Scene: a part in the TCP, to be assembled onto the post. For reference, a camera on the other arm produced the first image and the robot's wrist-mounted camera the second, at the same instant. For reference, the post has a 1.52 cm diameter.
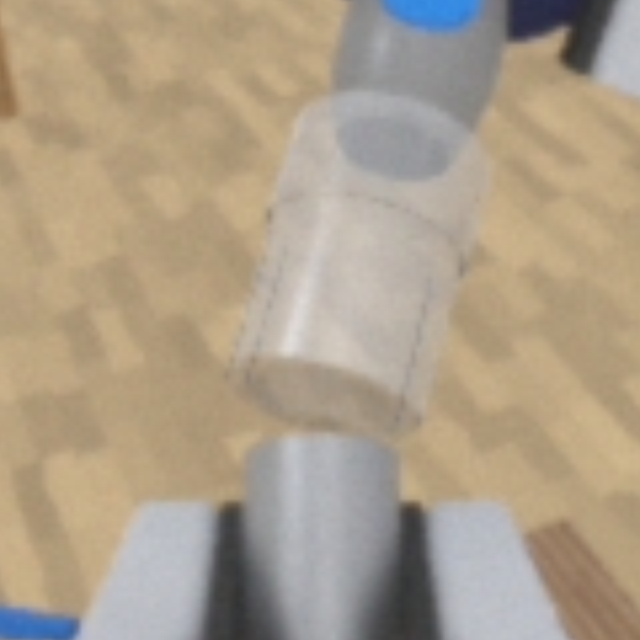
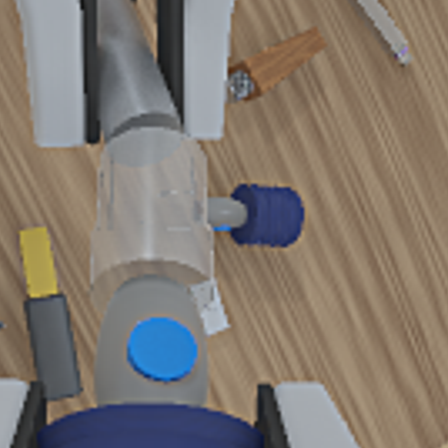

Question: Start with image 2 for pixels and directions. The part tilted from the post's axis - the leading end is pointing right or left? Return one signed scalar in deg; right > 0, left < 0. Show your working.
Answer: Leading end at (152, 161)
50 mm back along its center line: (151, 402)
If it were straight, that would be at (231, 394)
The difference has a component of 78.5 px left
At about 6.29 px/mm, that's 78.5 / 6.29 = 12.5 mm
Its tail end leans asin(12.5 / 50) = 14° that way, so its leading end points right
=> 14
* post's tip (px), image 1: (321, 455)
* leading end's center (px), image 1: (321, 401)
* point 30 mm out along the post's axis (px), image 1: (321, 178)
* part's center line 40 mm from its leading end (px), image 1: (412, 74)
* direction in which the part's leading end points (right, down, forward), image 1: [-0.26, 0.92, -0.28]
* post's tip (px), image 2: (145, 140)
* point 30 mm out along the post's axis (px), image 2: (188, 264)
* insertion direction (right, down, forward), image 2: [-0.23, -0.85, 0.47]
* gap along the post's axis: 5.5 mm
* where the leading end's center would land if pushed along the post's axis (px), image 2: (145, 140)
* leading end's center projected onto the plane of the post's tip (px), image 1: (321, 455)
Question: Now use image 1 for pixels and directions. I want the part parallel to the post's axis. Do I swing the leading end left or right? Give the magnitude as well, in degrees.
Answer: right, 15°
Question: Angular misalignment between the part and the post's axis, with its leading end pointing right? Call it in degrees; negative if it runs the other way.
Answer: -15
